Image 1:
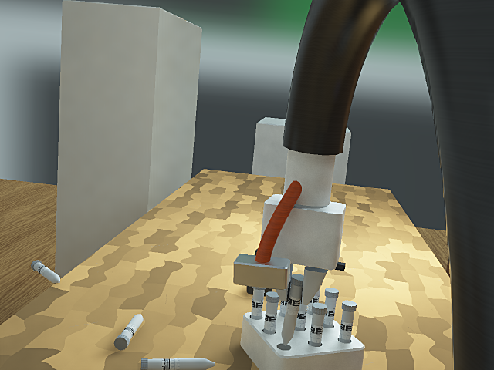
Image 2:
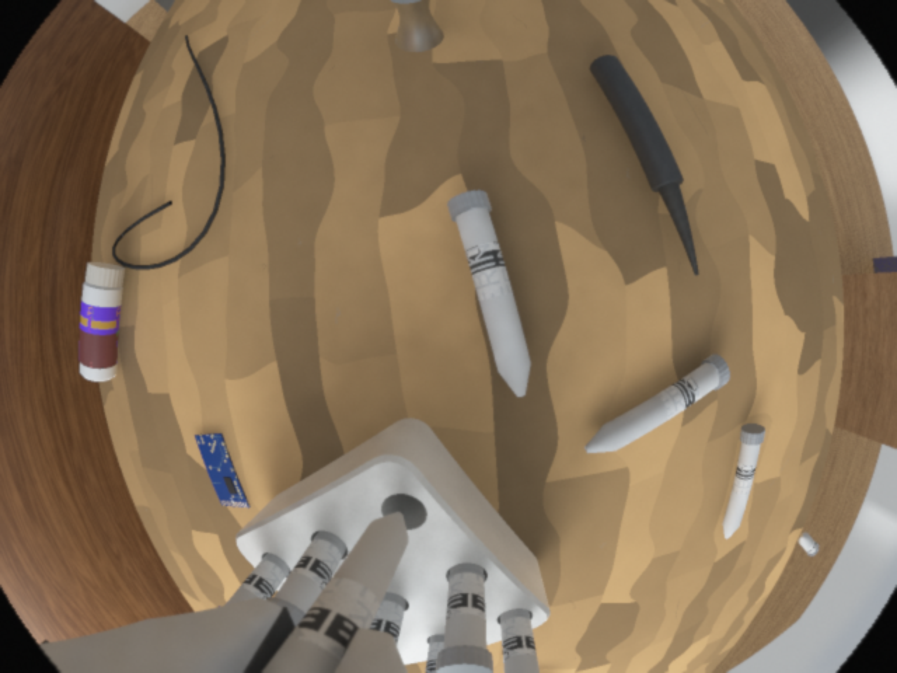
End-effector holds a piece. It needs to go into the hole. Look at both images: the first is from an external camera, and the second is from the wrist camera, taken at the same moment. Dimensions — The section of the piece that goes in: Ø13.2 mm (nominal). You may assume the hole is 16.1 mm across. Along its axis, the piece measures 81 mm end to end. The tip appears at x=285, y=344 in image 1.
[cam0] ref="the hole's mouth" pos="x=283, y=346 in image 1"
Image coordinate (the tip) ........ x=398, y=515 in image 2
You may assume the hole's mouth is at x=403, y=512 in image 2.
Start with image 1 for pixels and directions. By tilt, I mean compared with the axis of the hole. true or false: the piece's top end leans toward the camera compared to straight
true
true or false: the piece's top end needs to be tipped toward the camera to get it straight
false
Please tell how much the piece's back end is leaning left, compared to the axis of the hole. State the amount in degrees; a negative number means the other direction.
-5
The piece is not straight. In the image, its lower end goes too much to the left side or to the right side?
left
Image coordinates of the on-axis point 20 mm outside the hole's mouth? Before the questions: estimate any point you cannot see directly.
x=285, y=329
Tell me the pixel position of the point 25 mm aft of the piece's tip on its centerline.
x=289, y=324
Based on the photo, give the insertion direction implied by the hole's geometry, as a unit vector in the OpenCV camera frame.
[-0.09, 0.98, 0.19]
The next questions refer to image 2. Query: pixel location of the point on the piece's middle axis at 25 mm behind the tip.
x=373, y=561
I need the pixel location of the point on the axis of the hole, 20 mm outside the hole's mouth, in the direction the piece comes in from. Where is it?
x=391, y=549
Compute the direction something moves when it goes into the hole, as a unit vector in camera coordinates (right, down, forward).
[0.06, -0.07, 1.00]
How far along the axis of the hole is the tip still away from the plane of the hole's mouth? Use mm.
3.0 mm
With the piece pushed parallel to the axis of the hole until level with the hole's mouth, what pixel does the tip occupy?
x=400, y=511
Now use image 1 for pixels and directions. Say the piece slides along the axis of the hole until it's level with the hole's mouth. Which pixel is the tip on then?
x=284, y=347
